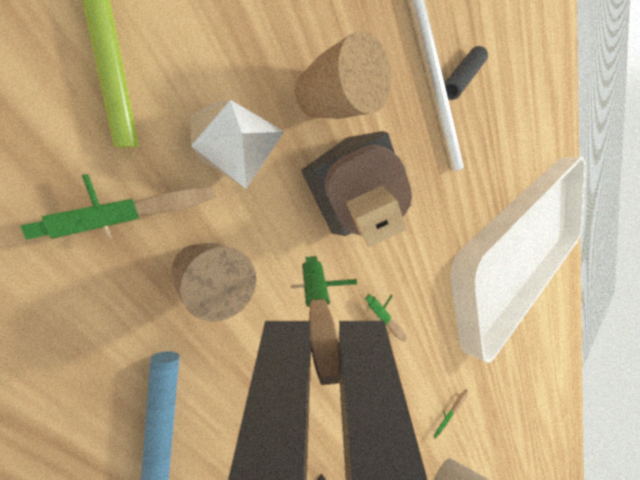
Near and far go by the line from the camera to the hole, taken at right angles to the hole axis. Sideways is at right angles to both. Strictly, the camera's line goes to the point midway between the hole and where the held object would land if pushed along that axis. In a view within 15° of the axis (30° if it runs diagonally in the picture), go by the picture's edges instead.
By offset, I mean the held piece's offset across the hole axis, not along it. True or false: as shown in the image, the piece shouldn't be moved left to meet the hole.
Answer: True
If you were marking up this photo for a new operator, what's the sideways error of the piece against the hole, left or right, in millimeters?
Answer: Left, 28.0 mm
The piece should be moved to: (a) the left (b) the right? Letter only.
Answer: b
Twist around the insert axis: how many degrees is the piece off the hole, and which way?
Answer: 23°, clockwise
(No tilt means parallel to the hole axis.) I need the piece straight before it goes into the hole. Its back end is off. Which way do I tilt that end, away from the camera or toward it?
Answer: Away from the camera.
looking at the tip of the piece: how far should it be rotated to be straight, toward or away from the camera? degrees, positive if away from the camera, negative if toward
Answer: -4°
